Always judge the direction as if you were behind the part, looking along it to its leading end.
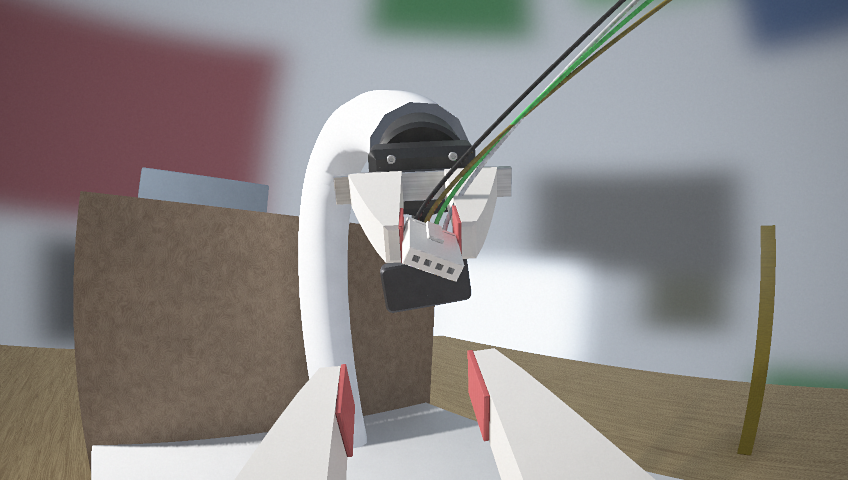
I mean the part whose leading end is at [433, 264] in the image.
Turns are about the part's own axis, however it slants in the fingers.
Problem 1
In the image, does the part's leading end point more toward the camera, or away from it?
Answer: toward

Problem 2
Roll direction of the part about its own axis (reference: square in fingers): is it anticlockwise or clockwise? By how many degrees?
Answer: anticlockwise, 25°
